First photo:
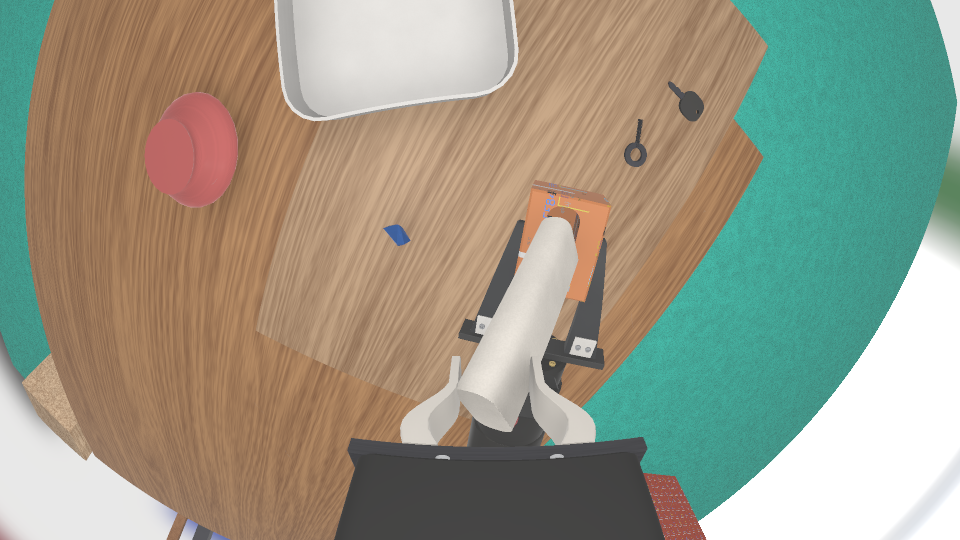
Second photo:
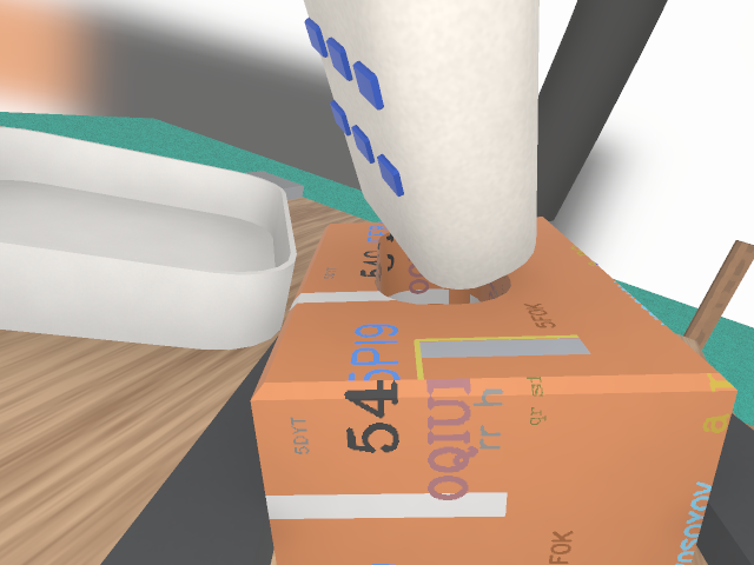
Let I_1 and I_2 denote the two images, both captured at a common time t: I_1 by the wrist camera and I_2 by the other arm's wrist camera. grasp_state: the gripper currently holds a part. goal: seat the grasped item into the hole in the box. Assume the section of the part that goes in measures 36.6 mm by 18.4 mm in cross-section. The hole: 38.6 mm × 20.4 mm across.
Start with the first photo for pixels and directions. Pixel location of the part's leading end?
(560, 242)
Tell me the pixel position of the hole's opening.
(559, 237)
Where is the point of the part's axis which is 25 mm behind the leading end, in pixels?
(547, 272)
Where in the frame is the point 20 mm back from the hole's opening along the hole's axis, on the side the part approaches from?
(559, 248)
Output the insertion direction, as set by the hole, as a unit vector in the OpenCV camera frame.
[0.21, -0.38, 0.90]
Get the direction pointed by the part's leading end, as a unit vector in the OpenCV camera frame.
[0.41, -0.68, 0.60]
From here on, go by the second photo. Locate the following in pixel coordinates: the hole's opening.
(436, 257)
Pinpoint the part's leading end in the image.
(439, 209)
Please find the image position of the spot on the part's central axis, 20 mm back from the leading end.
(420, 97)
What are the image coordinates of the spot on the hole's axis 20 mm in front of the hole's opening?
(436, 137)
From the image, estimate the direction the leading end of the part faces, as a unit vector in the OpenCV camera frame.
[0.22, 0.66, 0.72]
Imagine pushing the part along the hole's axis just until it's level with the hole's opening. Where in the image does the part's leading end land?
(439, 258)
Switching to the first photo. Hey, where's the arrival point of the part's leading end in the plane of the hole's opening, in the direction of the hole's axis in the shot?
(560, 238)
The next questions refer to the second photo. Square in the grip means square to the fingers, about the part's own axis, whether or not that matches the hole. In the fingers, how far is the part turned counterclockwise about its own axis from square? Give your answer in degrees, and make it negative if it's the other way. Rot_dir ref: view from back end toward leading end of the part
21
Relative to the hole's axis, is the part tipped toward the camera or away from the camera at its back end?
Toward
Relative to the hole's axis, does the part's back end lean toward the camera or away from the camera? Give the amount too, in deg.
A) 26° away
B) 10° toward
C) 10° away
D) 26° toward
D
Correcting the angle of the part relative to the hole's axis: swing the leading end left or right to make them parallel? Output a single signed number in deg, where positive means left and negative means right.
8
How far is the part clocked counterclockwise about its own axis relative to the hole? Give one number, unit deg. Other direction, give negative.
21
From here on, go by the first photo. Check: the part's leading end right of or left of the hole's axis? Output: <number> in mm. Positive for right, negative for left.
0.5
